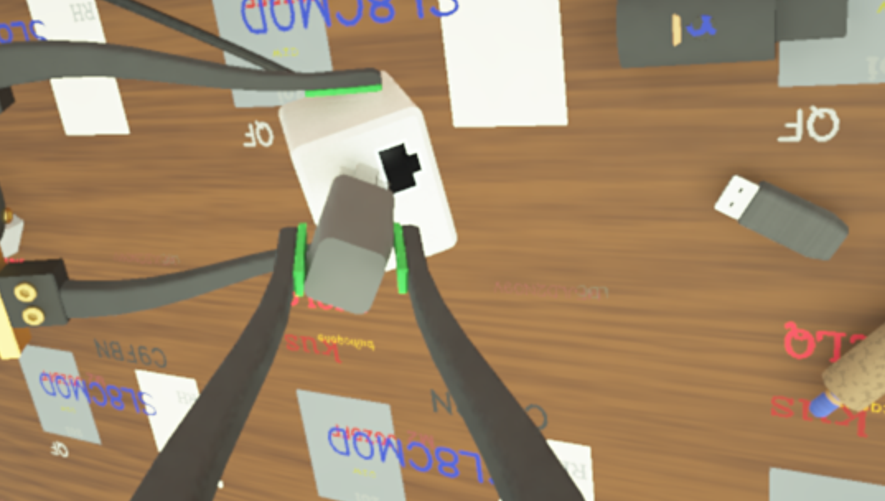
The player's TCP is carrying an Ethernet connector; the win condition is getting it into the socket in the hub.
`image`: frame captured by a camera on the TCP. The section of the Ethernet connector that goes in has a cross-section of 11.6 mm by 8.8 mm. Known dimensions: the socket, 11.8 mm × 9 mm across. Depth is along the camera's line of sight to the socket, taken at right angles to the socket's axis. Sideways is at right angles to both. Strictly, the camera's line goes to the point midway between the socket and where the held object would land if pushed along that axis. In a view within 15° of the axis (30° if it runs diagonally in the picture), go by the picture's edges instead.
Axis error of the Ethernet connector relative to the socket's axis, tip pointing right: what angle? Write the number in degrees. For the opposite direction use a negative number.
11
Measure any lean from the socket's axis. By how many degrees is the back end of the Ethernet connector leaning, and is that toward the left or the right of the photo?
11°, toward the left.
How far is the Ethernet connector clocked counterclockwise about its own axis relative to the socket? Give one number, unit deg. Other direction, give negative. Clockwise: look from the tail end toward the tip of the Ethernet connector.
54
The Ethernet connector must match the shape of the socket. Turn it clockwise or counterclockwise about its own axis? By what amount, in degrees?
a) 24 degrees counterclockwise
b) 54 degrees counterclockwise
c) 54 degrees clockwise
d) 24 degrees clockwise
c
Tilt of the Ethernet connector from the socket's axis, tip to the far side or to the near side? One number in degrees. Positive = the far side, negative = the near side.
8
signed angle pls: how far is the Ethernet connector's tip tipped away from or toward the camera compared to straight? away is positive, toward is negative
+8°
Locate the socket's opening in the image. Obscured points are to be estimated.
[397, 168]
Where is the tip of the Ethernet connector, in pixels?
[360, 186]
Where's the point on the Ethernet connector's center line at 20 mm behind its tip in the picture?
[355, 219]
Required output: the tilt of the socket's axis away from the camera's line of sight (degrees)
24
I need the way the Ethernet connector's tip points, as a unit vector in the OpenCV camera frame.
[0.05, -0.36, 0.93]
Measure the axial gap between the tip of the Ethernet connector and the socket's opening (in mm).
1.7
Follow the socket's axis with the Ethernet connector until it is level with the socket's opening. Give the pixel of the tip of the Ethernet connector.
[359, 183]
